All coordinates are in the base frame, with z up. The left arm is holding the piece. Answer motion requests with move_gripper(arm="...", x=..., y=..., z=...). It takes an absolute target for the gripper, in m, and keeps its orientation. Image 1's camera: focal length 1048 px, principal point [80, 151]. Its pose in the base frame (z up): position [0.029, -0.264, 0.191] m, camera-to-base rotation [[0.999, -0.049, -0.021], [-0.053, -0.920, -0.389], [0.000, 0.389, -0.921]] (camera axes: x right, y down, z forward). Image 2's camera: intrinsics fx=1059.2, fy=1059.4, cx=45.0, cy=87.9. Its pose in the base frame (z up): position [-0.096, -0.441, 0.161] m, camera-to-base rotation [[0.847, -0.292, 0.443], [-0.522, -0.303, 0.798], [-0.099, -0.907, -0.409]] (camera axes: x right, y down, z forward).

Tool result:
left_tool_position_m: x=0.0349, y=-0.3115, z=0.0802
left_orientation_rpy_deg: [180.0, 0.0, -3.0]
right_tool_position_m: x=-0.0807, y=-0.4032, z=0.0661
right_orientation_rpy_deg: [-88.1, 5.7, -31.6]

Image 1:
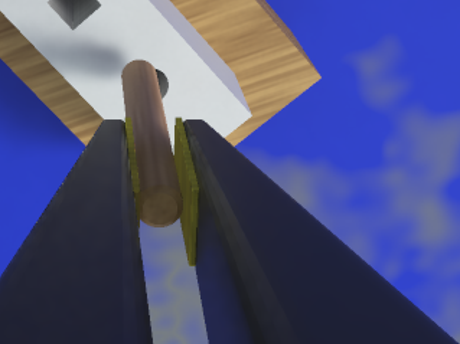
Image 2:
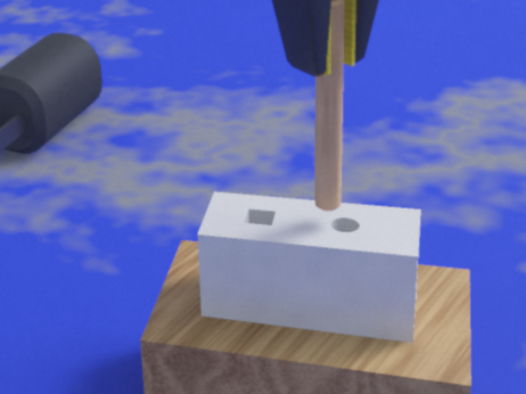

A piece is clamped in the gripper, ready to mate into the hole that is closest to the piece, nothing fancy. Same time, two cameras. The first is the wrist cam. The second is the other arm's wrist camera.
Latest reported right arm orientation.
[-88.1, 5.7, -31.6]

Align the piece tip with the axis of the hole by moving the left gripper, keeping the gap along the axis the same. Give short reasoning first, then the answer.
Now at x=0.0349, y=-0.3115, z=0.0802
Move by x=0.0017, y=-0.0029, z=0.0000
x: 0.0349 + 0.0017 = 0.0366
y: -0.3115 - 0.0029 = -0.3144
z: 0.0802 + 0.0000 = 0.0802
Answer: move_gripper(arm="left", x=0.0366, y=-0.3144, z=0.0802)
